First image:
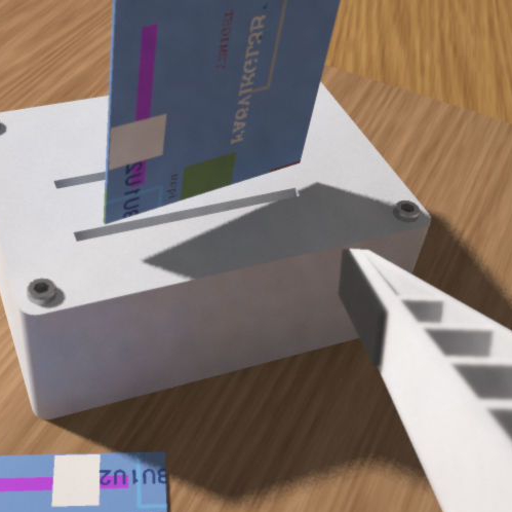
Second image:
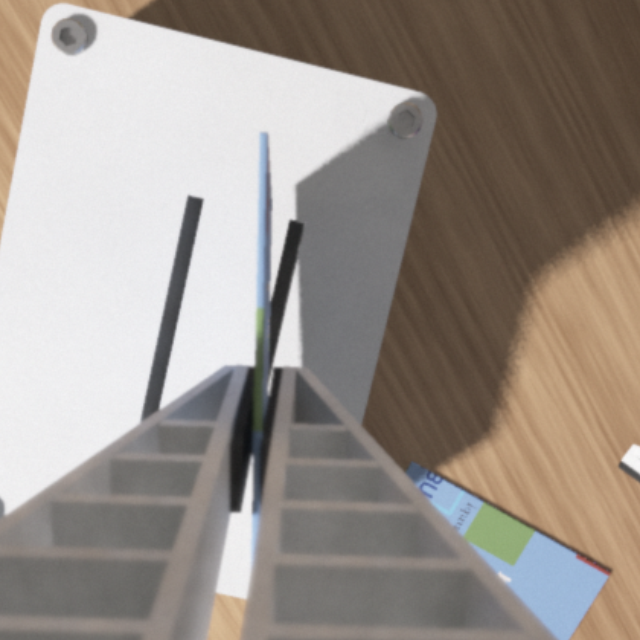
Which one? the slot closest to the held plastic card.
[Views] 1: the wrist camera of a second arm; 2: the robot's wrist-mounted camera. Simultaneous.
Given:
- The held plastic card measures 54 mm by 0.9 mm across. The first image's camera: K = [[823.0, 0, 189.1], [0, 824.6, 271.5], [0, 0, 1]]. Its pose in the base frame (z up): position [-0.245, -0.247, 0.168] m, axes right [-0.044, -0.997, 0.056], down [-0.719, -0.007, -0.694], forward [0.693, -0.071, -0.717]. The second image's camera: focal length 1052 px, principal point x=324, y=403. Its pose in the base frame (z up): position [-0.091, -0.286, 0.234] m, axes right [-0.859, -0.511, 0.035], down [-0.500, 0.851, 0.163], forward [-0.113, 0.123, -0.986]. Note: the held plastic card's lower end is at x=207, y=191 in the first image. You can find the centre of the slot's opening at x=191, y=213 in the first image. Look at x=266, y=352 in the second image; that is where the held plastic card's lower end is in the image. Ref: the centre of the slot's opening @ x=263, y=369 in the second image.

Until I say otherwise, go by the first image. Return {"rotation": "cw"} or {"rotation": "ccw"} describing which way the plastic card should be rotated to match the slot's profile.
{"rotation": "cw"}
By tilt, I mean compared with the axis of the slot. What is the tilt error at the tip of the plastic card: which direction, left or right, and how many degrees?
Left, 3°
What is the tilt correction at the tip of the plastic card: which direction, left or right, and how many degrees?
Right, 3°
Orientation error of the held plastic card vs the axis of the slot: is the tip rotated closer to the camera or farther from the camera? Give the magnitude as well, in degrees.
1° closer
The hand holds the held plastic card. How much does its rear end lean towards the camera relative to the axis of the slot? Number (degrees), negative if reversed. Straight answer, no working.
-1
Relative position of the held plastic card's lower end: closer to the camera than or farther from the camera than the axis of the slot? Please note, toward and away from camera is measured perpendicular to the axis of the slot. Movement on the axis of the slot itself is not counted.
Farther
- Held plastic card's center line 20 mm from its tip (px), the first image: x=218, y=119
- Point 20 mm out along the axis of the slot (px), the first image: x=196, y=145
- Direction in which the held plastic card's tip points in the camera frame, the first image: [-0.11, 0.71, 0.70]
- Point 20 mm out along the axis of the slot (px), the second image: x=261, y=384
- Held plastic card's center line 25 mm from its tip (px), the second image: x=265, y=362
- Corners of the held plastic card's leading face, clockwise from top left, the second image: x=267, y=209, x=272, y=209, x=266, y=491, x=261, y=491
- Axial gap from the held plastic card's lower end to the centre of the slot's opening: 0.6 cm
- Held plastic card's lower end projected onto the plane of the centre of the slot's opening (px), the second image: x=267, y=349
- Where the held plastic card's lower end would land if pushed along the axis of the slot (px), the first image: x=205, y=209
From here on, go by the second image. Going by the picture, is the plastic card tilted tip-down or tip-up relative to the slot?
tip-down
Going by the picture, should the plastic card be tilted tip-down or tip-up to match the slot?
tip-up
